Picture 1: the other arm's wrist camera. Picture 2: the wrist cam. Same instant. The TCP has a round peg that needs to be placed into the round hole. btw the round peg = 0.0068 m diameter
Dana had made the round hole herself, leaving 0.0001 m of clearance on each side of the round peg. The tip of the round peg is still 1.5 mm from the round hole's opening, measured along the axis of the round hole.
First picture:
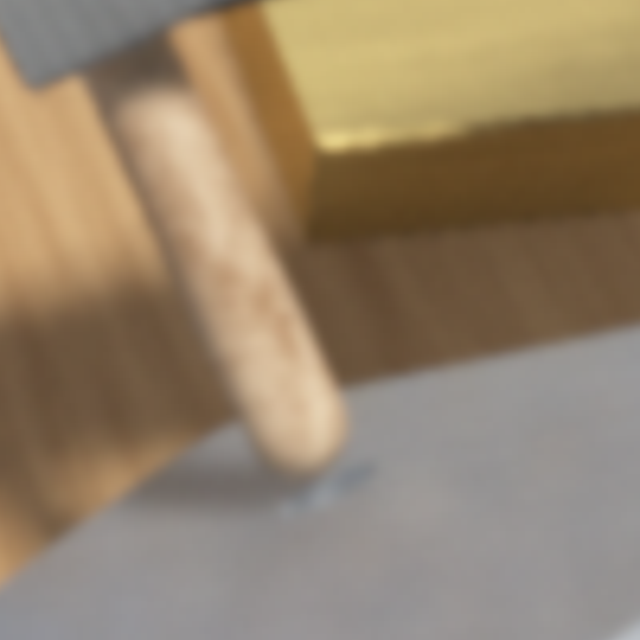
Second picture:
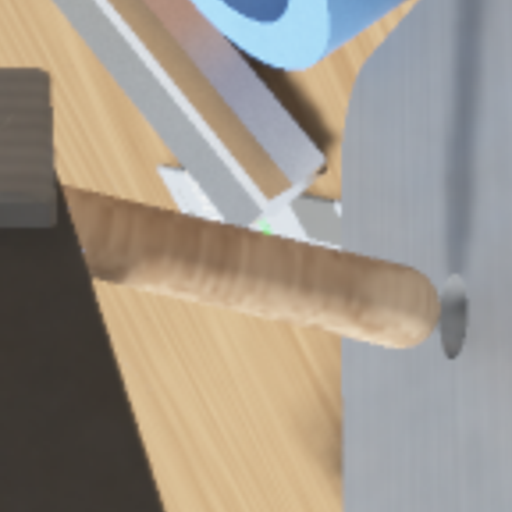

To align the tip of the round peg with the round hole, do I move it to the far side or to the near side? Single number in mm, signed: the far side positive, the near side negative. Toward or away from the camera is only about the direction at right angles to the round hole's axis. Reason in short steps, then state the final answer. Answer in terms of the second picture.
The second picture: tip at [435, 314], round hole at [453, 316]
The first picture: tip at [318, 471], round hole at [327, 490]
Let g be the gap along the axis, d the offset away from the second picture's camera, and s the offset downward in the second picture
s ≈ 0.0 mm
In the second picture it looks 1.4 mm out along the axis: 0.95 g + 0.32 d = 1.4
In the first picture it looks 0.0 mm across the axis (right is positive): -0.9 d + 0.43 s = 0.0
Solving: g = 1.5 mm, d = 0.0 mm
So: 0.0
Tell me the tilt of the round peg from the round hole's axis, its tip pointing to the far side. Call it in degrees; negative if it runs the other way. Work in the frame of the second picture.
6
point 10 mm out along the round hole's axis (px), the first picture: [261, 361]
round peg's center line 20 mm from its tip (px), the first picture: [193, 203]
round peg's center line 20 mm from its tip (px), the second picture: [205, 261]
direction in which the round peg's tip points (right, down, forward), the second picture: [0.96, 0.24, 0.11]
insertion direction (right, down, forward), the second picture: [0.99, 0.10, 0.03]
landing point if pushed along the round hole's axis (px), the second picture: [453, 316]
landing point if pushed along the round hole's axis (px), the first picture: [327, 490]
